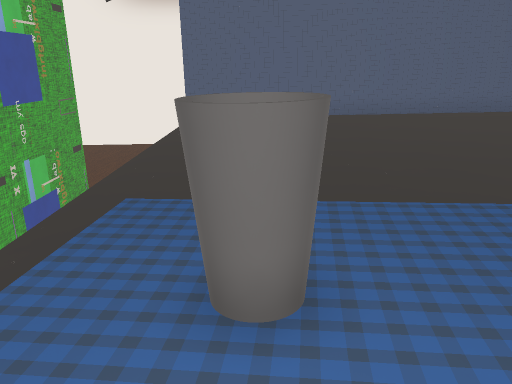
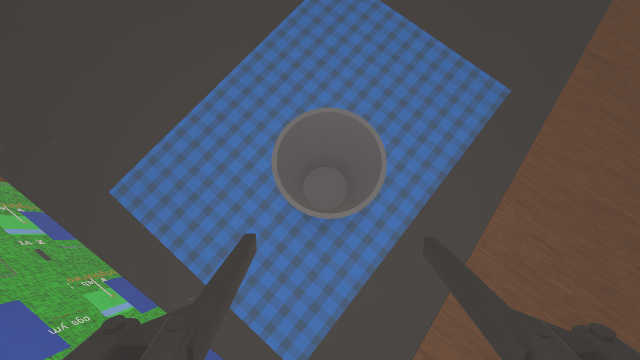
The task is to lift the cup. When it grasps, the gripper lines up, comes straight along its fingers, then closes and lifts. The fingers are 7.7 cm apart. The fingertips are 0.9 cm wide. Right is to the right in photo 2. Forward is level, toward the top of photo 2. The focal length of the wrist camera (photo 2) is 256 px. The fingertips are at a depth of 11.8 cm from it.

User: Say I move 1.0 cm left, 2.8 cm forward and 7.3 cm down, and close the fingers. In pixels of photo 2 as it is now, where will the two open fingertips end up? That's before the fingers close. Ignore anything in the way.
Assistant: (267, 200) and (368, 202)

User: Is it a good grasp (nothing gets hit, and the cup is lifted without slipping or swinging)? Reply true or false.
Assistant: false

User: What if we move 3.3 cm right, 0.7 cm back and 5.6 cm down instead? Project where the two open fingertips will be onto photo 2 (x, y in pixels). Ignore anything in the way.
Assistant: (324, 250) and (439, 252)

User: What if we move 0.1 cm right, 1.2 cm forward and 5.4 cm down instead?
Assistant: (276, 221) and (390, 223)
